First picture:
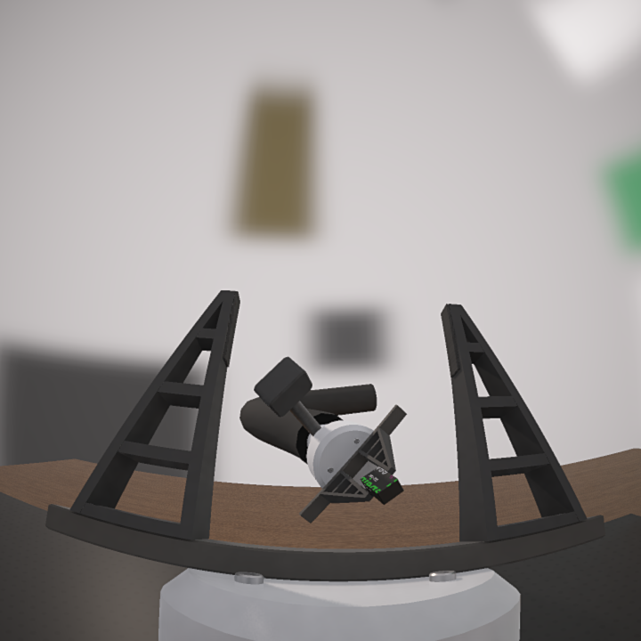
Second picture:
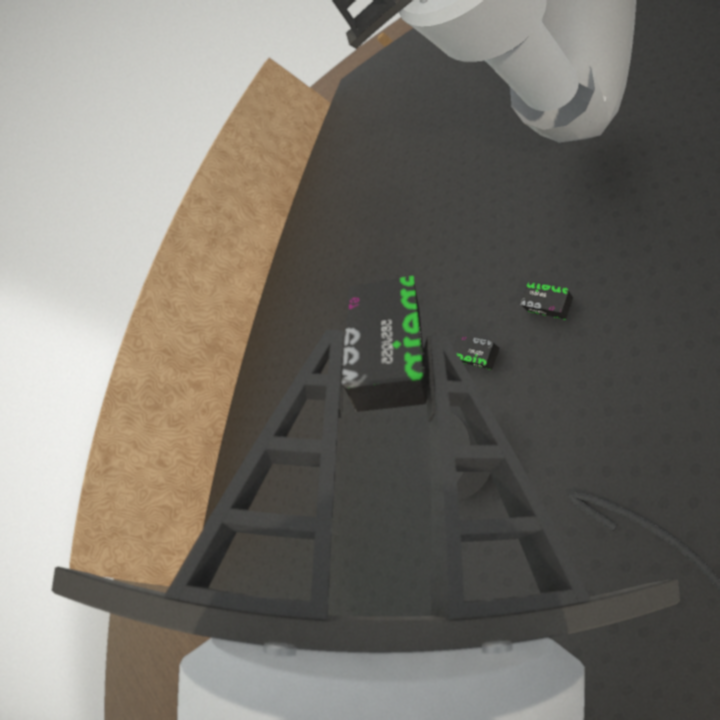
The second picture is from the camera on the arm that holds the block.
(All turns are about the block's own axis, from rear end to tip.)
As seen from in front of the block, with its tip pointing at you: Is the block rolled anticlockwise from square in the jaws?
no

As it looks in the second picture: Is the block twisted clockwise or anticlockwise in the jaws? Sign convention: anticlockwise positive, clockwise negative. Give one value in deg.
17

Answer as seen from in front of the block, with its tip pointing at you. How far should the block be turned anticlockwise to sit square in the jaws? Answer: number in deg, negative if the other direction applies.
17
